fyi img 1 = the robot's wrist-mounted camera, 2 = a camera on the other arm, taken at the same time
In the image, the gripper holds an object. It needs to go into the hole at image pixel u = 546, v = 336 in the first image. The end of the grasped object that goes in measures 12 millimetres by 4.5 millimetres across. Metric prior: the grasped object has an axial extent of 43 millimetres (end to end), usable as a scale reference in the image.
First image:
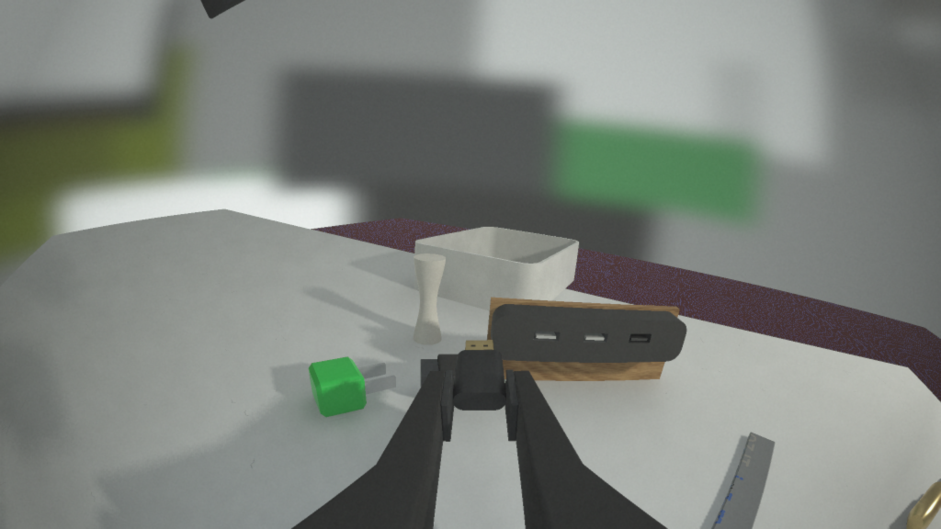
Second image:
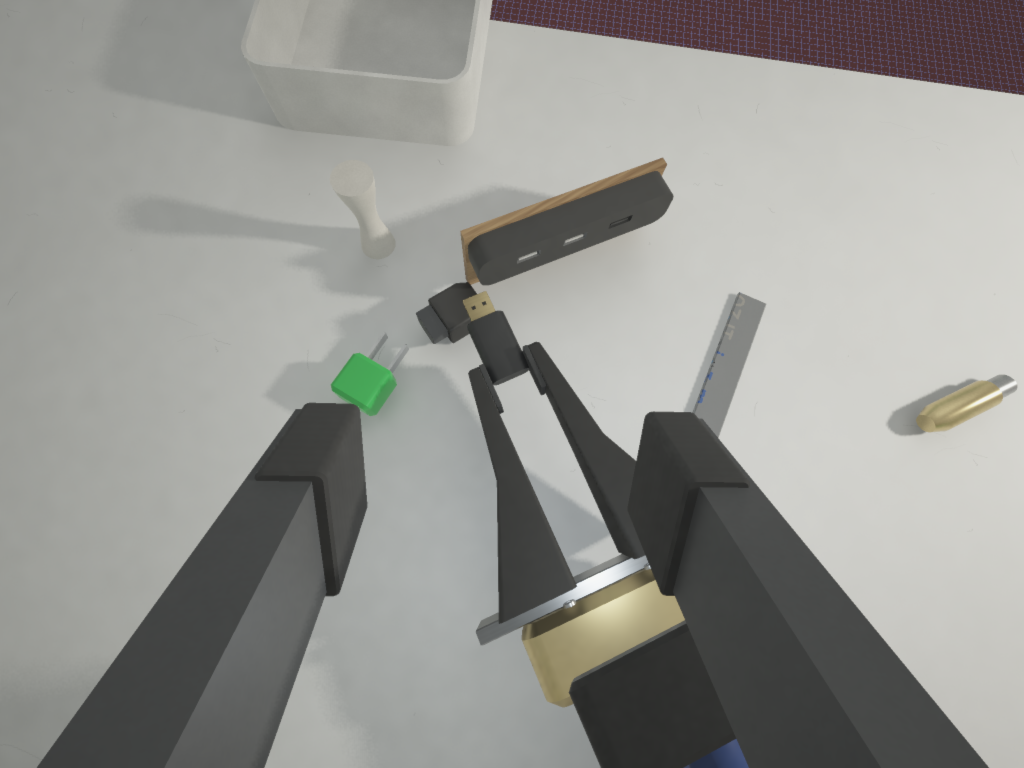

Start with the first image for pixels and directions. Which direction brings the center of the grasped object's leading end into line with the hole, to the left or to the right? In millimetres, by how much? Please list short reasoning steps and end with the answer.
Tip at (479, 344), hole at (546, 336)
Gap along the axis ≈ 8.8 mm
Pushed straight in, it lands at (479, 335)
Its miss has a component of 66.1 px to the left
Scale that way ≈ 2.14 px/mm
Offset = 66.1 / 2.14 = 30.9 mm
Final answer: 30.9 mm right
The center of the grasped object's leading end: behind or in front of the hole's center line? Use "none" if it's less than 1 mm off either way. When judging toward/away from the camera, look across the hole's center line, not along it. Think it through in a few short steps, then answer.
The first image: tip at (479, 344), hole at (546, 336)
The second image: tip at (474, 297), hole at (528, 256)
Let g be the gap along the axis, d the offset away from the first image's camera, and s the offset to the right in the first image
s ≈ -30.9 mm
In the first image it looks -7.8 mm out along the axis: 0.47 g + 0.86 d + 0.17 s = -7.8
In the second image it looks 4.5 mm out along the axis: 0.9 g + 0.44 d = 4.5
Solving: g = 8.8 mm, d = -7.8 mm
Final answer: In front
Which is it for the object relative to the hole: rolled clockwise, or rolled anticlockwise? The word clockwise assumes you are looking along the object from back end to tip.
Anticlockwise
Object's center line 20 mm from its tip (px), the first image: (479, 367)
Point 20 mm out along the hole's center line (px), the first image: (555, 356)
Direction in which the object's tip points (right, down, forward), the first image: [0.02, -0.25, 0.97]
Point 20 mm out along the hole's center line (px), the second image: (546, 291)
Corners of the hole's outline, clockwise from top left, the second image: (517, 258), (540, 249), (540, 254), (516, 263)
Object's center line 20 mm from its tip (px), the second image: (491, 333)
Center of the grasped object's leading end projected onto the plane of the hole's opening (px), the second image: (467, 281)
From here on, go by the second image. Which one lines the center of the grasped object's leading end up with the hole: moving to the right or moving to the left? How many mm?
31.4 mm right
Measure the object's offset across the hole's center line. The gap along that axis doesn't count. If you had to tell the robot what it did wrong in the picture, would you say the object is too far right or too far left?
I'd say it's too far left.
